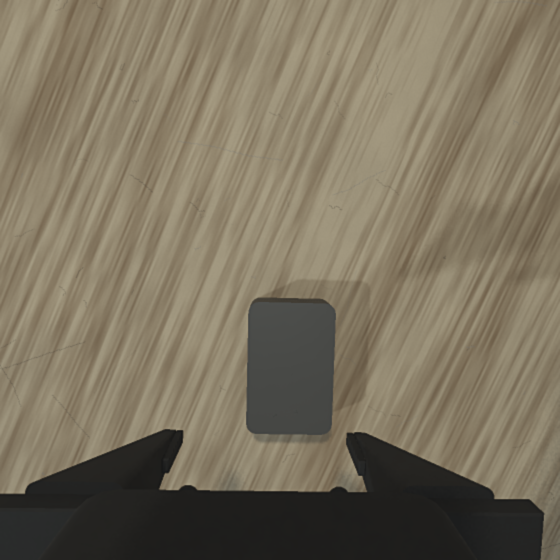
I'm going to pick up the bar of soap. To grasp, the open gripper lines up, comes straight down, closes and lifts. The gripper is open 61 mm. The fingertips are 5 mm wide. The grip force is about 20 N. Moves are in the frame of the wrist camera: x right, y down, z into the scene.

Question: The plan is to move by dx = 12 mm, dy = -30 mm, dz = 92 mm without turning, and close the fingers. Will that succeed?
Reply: Yes

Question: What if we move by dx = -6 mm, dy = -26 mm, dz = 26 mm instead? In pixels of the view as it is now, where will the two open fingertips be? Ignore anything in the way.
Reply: (184, 352) and (322, 355)
